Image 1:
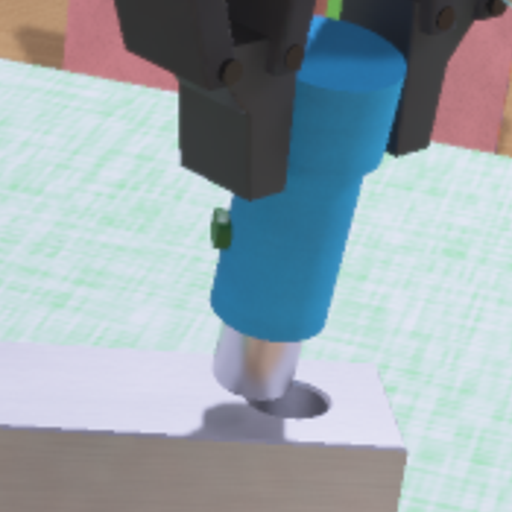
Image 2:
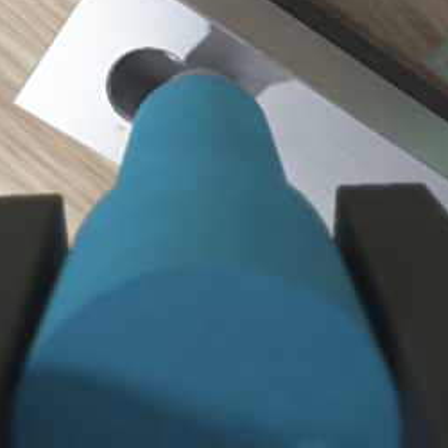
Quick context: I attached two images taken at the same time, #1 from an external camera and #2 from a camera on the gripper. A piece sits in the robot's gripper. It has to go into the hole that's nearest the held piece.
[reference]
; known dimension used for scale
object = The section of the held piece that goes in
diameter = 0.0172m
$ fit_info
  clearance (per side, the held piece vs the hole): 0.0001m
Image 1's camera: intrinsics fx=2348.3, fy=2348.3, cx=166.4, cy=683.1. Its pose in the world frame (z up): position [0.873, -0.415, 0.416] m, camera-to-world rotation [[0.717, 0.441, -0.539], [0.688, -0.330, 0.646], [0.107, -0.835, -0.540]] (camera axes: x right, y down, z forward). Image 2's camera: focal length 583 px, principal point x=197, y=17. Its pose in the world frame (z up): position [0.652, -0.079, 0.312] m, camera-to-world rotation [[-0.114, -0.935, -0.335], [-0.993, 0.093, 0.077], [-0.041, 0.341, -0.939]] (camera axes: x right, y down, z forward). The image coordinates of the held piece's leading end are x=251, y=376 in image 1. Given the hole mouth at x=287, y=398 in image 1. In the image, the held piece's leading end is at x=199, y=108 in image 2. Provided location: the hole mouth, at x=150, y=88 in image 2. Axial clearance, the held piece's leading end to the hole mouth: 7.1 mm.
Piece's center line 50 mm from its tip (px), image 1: x=303, y=164
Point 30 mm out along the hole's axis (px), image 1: x=307, y=266
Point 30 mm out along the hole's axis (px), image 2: x=128, y=172
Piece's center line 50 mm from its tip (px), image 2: x=202, y=256
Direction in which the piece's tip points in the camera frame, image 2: [0.00, -0.19, 0.98]
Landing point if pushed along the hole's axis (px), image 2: x=201, y=92
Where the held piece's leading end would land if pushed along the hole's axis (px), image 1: x=247, y=407

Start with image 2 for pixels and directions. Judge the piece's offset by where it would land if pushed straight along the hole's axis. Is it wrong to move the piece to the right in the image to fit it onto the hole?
Yes

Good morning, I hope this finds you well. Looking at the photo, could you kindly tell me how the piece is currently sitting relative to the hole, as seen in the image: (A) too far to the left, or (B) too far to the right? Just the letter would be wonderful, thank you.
B

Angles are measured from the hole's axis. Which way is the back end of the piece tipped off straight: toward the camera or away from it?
The back end is tipped toward the camera.

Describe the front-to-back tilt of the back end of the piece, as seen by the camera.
Leaning toward the camera

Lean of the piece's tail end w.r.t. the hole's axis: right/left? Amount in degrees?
Right, 1°

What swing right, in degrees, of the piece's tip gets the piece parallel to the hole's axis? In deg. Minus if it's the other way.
1

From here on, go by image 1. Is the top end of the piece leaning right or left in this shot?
Right.

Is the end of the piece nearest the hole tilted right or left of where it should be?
left
